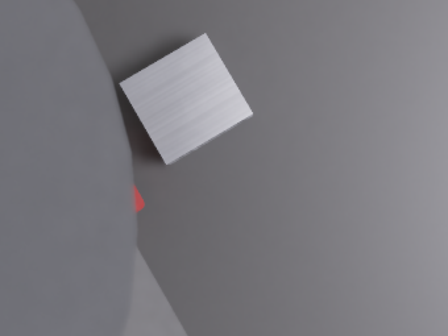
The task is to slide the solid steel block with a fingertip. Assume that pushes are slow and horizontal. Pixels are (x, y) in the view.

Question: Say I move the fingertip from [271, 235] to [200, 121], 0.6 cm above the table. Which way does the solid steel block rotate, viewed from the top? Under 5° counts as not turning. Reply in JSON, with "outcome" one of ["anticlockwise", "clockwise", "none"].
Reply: {"outcome": "none"}
